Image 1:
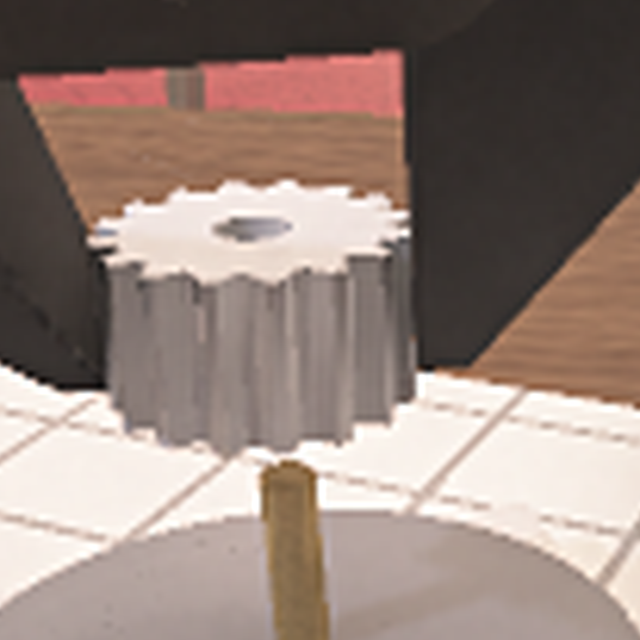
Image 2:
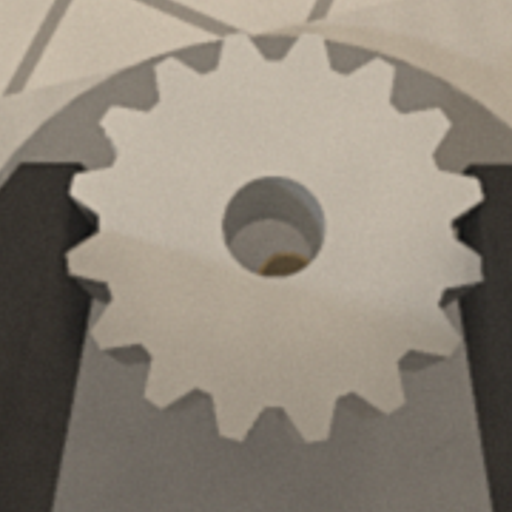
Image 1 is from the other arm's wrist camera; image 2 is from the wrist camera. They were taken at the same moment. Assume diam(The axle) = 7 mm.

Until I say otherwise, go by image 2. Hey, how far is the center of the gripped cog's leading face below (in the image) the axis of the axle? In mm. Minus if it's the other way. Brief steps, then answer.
Leading end at (269, 262), axle at (287, 281)
Gap along the axis ≈ 10.0 mm
Pushed straight on, it lands at (270, 276)
Its miss has a component of 5.2 px toward the top of the picture
Scale that way ≈ 9.11 px/mm
Offset = 5.2 / 9.11 = 0.6 mm
Answer: -0.6

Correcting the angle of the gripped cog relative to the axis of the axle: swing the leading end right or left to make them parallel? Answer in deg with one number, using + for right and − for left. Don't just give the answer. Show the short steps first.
Leading end at (269, 262)
10 mm back along its center line: (271, 245)
If it were straight, that would be at (267, 245)
The difference has a component of 4.1 px right
At about 10.78 px/mm, that's 4.1 / 10.78 = 0.4 mm
Its tail end leans asin(0.4 / 10) = 2° that way, so its leading end points left
Answer: 2
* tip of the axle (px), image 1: (286, 470)
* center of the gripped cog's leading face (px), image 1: (263, 392)
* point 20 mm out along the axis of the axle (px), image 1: (269, 310)
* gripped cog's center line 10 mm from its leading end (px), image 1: (257, 310)
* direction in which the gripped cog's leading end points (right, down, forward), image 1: [0.03, 0.85, 0.52]
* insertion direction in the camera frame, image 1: [0.07, 0.85, 0.52]
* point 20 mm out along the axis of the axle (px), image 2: (286, 251)
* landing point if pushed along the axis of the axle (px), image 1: (271, 469)

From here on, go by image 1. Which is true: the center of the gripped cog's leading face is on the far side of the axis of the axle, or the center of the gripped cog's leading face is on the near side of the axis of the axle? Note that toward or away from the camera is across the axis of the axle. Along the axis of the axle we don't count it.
far side
